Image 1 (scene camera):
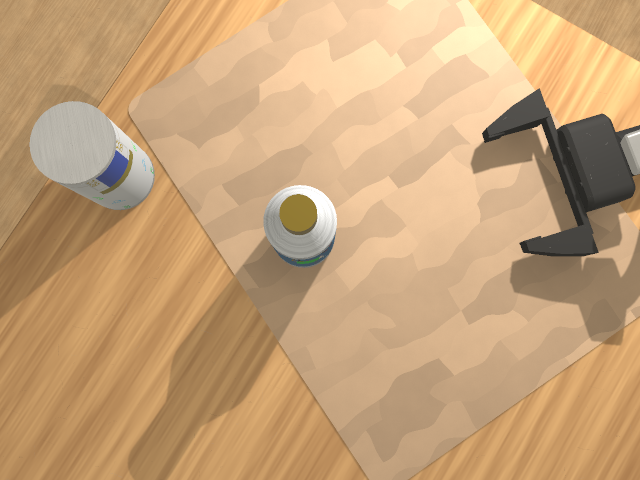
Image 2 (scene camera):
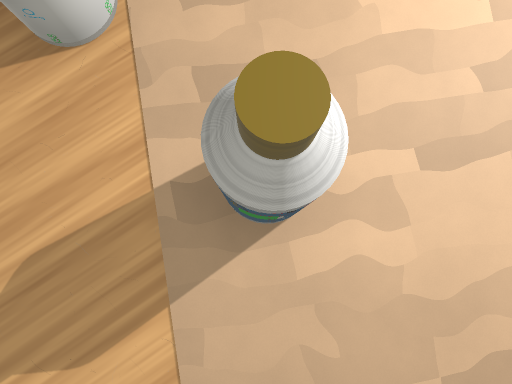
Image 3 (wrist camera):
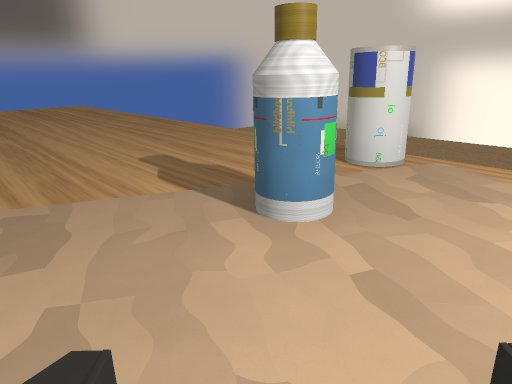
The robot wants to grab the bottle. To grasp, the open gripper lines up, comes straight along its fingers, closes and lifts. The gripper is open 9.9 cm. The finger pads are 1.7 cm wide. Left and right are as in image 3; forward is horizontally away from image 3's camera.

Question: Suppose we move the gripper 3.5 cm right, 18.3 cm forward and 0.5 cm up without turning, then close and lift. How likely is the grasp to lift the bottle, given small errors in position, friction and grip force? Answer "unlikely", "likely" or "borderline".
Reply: likely

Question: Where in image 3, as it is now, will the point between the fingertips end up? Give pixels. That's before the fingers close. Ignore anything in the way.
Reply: (320, 172)

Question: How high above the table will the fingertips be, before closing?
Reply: 2.9 cm

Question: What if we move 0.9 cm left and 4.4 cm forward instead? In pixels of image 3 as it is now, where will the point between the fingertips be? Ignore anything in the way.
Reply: (265, 282)

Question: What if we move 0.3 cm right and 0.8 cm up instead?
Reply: (314, 347)

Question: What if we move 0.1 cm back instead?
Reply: (303, 373)

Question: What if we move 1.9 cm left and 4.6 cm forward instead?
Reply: (239, 279)
